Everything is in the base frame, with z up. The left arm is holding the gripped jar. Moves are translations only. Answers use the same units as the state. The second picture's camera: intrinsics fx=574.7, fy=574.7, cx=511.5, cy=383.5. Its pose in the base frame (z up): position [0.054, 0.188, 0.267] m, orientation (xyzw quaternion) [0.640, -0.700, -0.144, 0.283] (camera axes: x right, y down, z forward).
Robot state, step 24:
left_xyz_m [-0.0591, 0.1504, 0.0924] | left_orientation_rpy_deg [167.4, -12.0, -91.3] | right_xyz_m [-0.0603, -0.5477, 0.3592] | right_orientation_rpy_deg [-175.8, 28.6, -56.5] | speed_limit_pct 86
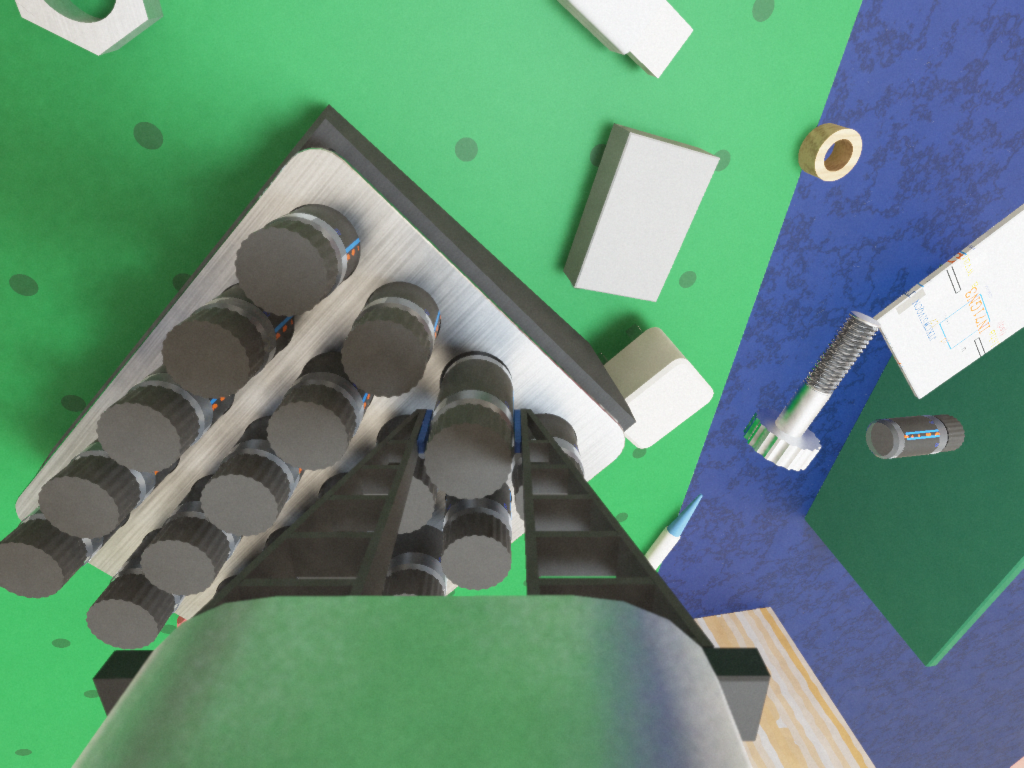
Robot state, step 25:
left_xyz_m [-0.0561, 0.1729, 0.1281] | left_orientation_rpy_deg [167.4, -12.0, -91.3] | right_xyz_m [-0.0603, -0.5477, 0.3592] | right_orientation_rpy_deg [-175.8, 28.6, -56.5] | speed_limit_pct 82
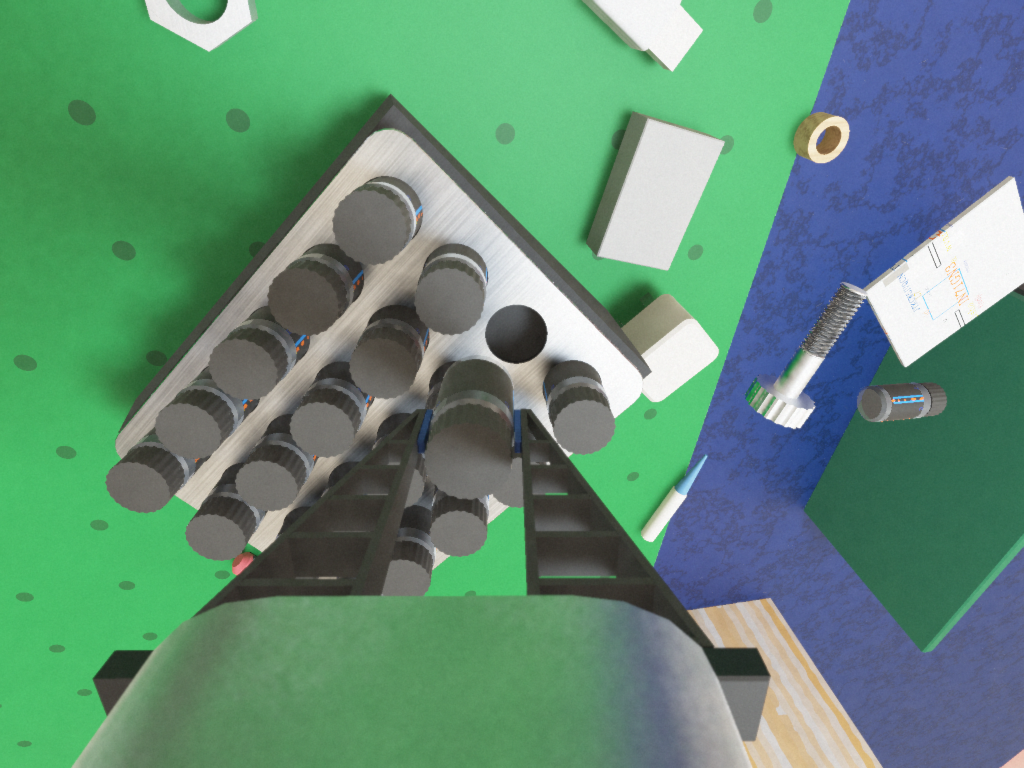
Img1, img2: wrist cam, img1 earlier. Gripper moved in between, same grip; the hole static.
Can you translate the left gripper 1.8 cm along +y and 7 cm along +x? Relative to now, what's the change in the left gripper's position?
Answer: [0.0700, 0.0180, 0.0000]
